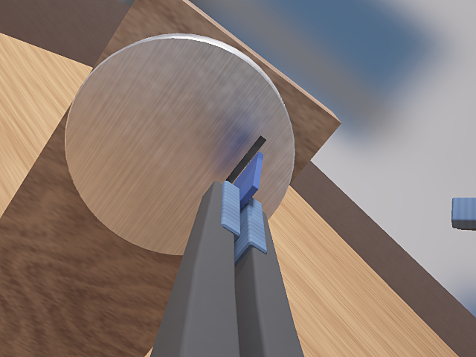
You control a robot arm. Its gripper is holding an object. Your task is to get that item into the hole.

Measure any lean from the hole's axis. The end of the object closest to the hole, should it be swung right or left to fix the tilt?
It should be swung left.

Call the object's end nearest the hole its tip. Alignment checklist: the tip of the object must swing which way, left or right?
left

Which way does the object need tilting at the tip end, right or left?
Left

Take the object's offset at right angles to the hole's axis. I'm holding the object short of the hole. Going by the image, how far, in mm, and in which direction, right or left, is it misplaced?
1.1 mm, left

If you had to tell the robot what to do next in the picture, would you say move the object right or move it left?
I'd say move it right.

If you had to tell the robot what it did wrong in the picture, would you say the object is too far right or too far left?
I'd say it's too far left.

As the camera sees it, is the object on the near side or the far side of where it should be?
the far side
